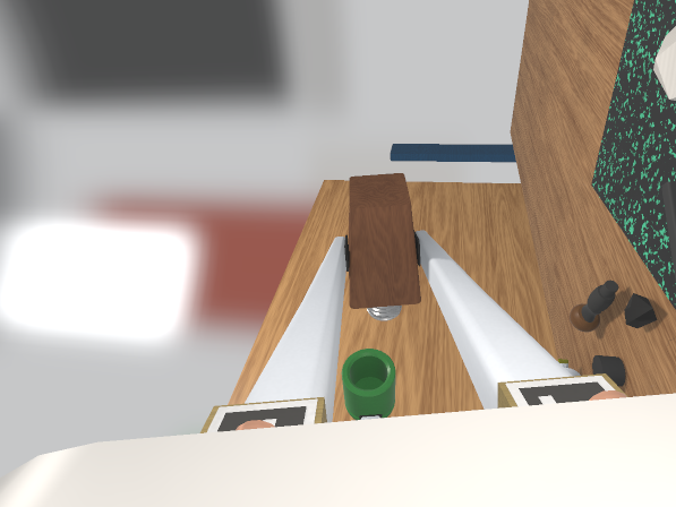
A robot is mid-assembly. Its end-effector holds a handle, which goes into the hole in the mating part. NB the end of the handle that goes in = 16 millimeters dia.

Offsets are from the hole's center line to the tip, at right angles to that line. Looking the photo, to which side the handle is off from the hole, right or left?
Right
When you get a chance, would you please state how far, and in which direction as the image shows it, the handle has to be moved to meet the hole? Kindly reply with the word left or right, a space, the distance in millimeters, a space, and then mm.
left 8 mm
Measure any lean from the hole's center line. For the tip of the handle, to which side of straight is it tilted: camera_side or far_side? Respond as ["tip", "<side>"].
["tip", "far_side"]
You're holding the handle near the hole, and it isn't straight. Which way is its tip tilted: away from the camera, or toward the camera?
away
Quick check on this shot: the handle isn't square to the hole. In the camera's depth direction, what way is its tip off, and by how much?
Away from the camera, 2°
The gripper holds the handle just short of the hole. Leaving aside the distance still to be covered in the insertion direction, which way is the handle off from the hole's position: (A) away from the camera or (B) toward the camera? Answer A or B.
A
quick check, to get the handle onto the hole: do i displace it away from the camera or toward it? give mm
toward the camera, 16 mm
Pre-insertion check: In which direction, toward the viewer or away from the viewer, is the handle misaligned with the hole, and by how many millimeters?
Away from the viewer, 16 mm
